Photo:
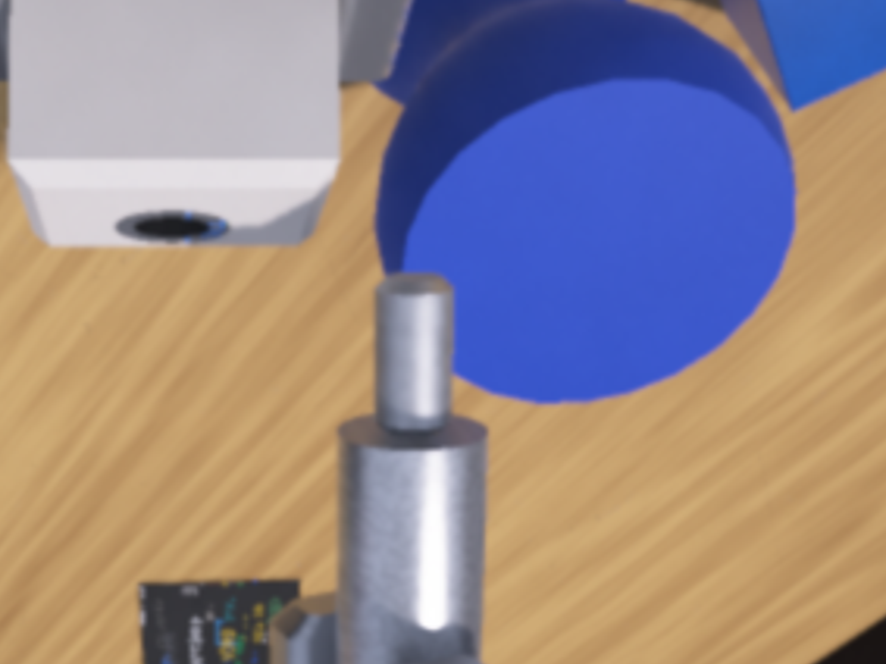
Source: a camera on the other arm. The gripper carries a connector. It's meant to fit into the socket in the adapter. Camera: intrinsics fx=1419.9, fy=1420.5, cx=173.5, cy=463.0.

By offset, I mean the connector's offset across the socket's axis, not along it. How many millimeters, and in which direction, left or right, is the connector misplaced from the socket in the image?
17.6 mm, right
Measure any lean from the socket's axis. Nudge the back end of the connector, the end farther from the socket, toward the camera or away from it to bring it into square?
Toward the camera
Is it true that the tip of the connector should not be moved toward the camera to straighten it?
Yes
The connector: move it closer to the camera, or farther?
Farther
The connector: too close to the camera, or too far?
Too close
